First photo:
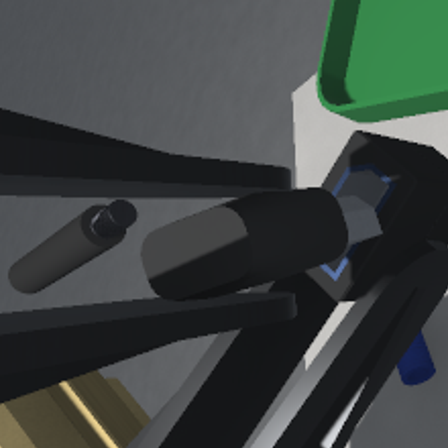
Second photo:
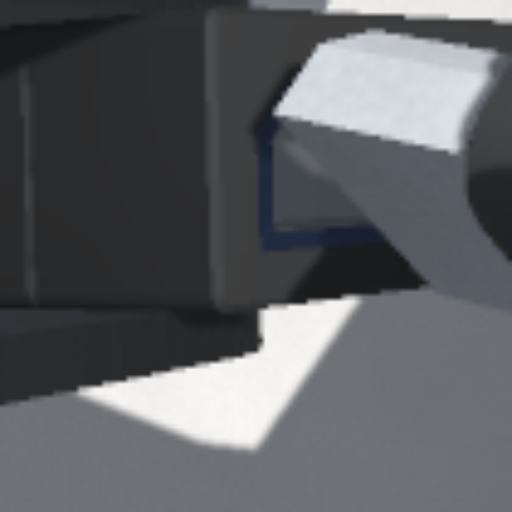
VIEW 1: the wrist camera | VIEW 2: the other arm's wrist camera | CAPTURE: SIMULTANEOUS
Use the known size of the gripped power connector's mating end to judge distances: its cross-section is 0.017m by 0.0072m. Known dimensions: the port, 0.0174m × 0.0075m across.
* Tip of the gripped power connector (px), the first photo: [330, 227]
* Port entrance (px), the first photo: [346, 216]
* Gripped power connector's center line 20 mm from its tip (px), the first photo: [258, 241]
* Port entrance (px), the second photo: [390, 152]
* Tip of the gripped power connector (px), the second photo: [392, 152]
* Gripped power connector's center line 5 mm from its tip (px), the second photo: [465, 168]
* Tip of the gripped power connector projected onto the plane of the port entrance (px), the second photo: [359, 153]
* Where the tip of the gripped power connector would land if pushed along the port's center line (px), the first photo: [339, 228]
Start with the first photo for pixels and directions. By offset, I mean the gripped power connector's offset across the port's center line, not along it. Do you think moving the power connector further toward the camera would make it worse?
No
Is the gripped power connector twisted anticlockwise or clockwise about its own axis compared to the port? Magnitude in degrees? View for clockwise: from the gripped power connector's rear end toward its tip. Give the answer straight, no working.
Clockwise, 37 degrees
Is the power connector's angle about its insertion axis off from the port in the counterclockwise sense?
No.
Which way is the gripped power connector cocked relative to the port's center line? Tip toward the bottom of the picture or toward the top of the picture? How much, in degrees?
Up, 6 degrees
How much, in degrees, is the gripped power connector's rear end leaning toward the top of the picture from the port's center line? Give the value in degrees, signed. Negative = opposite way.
-6
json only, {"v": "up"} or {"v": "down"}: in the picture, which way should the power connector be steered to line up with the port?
{"v": "up"}
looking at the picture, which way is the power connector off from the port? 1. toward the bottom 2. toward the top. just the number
1
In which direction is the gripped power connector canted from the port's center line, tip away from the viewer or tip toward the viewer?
Away
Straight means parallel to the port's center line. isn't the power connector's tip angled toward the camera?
no
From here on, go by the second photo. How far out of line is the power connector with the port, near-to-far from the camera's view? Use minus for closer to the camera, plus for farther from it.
-2 mm
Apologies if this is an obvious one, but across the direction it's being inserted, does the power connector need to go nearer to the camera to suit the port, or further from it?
further
